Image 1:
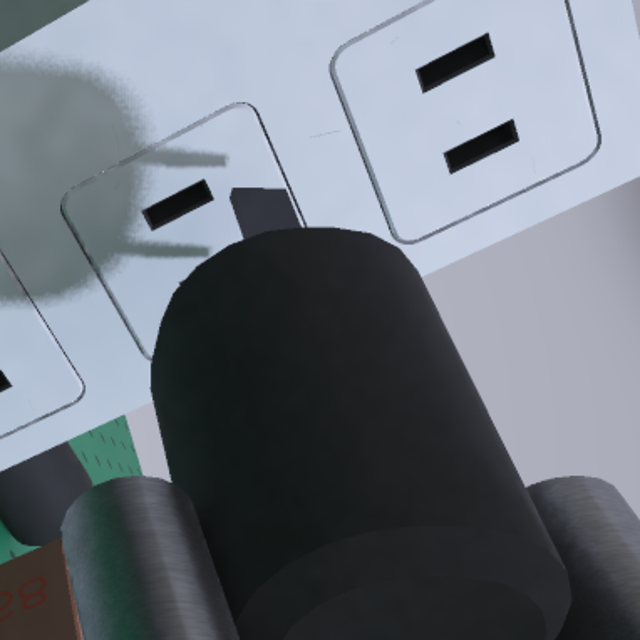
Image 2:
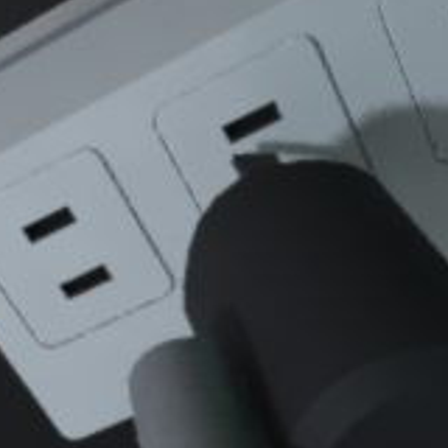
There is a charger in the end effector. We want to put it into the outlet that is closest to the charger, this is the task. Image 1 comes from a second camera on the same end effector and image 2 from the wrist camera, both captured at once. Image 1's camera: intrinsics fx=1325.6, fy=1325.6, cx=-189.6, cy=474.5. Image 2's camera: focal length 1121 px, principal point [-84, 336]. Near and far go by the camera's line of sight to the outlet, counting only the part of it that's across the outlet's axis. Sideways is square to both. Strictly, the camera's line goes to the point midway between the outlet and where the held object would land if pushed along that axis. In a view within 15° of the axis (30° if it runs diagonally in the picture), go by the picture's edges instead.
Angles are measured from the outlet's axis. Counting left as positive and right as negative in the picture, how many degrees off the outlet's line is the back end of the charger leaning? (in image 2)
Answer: -4°
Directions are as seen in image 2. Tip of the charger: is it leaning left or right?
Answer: Left.
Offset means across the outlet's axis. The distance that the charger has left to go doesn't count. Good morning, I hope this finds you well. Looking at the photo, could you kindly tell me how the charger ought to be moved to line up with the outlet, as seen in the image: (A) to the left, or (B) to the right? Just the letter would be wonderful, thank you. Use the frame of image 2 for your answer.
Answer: B
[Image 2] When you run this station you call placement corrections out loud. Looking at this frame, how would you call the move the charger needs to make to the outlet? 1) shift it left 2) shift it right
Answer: 2
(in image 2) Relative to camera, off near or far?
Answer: Far
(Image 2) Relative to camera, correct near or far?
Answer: Near
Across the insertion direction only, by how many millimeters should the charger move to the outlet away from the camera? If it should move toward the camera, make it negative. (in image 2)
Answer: -1.6 mm
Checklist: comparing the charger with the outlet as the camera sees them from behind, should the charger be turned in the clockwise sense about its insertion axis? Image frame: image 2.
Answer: No
